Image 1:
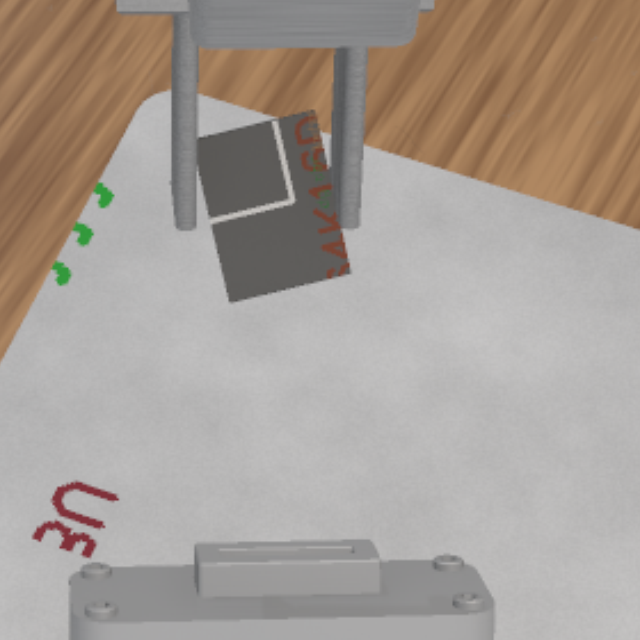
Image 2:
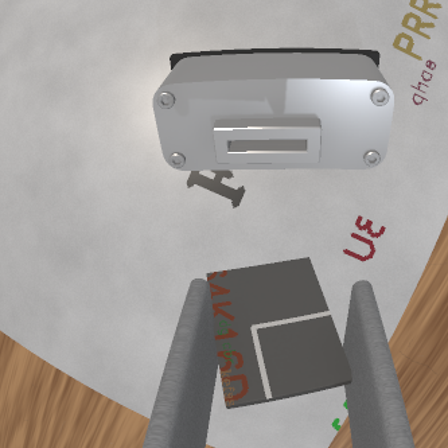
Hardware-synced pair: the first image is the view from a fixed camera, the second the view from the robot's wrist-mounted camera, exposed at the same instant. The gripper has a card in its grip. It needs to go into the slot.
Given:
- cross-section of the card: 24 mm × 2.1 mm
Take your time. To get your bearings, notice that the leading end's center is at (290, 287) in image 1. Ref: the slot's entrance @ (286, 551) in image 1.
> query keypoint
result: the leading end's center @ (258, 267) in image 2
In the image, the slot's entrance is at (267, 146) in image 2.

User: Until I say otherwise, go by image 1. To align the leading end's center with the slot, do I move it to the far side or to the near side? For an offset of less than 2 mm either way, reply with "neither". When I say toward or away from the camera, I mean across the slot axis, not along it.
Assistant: neither
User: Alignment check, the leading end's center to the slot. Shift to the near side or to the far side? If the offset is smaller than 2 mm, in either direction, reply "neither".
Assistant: neither
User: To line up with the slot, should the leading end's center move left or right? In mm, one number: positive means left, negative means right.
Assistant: 0.1
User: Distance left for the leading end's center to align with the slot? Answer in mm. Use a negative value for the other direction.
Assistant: 0.1
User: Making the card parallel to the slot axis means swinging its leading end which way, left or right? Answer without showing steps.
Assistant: Left
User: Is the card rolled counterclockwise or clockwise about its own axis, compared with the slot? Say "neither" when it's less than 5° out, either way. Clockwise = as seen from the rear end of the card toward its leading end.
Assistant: neither
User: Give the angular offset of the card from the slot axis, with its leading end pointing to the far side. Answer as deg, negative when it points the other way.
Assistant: 1
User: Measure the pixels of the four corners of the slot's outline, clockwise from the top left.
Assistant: (219, 549), (351, 546), (354, 553), (221, 555)
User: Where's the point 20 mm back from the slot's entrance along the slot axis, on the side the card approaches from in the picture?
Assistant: (287, 453)
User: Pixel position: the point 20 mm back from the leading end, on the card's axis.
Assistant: (267, 186)
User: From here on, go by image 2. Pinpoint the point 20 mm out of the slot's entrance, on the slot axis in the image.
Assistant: (264, 181)
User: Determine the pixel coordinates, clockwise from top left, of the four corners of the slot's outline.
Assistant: (227, 141), (306, 140), (306, 151), (228, 152)
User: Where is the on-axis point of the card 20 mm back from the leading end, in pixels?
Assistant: (277, 341)
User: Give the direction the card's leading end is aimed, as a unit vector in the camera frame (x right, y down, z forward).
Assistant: [-0.22, -0.66, 0.72]
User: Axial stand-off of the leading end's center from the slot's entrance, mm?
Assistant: 52.8 mm
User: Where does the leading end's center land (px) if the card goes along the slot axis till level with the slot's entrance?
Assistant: (266, 148)
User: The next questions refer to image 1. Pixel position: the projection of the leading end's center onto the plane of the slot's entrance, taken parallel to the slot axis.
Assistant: (287, 550)
